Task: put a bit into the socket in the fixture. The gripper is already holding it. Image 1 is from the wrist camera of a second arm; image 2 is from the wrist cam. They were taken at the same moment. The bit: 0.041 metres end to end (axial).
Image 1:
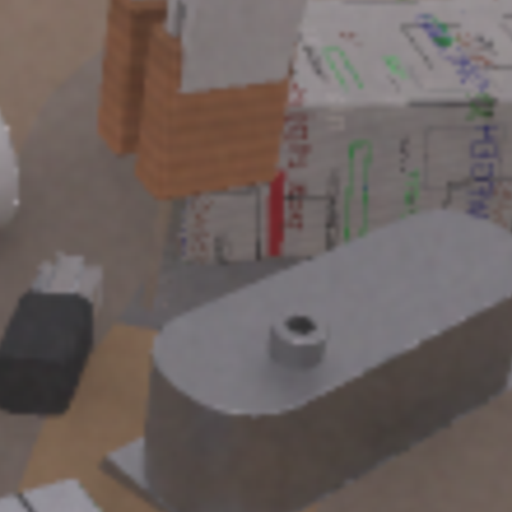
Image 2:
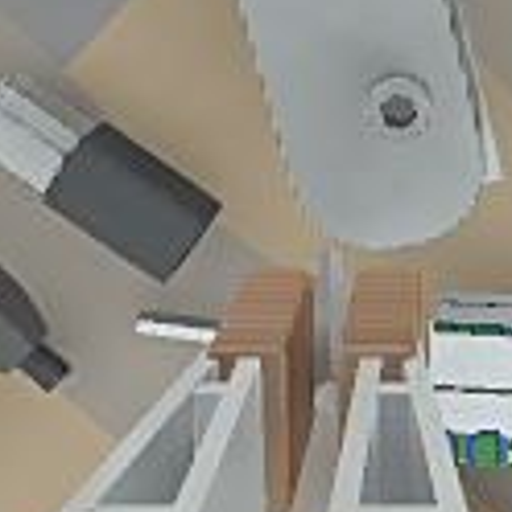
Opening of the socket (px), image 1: [300, 325]
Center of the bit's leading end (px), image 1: [154, 305]
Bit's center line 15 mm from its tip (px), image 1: [168, 225]
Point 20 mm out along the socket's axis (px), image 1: [318, 212]
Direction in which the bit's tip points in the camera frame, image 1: [-0.18, 0.76, 0.62]
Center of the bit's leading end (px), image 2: [328, 262]
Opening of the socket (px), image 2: [398, 111]
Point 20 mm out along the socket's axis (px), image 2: [390, 153]
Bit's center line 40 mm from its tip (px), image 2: [330, 392]
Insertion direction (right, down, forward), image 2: [-0.01, -0.22, 0.97]
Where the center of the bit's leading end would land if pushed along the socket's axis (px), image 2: [330, 256]
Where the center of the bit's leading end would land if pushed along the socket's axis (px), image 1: [152, 318]
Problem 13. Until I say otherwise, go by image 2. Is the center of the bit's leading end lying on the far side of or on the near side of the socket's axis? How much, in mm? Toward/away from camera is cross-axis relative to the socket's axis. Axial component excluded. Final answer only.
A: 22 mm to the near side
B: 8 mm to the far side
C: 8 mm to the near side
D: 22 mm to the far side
D
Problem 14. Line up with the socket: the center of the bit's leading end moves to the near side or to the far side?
Near side
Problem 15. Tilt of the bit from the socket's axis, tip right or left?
Left
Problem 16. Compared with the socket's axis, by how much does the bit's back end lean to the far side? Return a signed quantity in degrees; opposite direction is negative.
-2.6
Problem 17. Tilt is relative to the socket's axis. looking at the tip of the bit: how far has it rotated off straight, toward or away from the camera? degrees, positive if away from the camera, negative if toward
+2.6°
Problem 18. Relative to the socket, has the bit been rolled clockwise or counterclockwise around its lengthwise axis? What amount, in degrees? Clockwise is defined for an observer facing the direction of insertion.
Hard to tell from this view: somewhere between 45.0° clockwise and 14.0° clockwise. I'd look again from closer, or from another side.
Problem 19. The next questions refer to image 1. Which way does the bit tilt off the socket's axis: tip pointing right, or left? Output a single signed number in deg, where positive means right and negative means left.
-4.2
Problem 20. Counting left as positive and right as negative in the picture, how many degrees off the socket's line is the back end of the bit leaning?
-4.2°
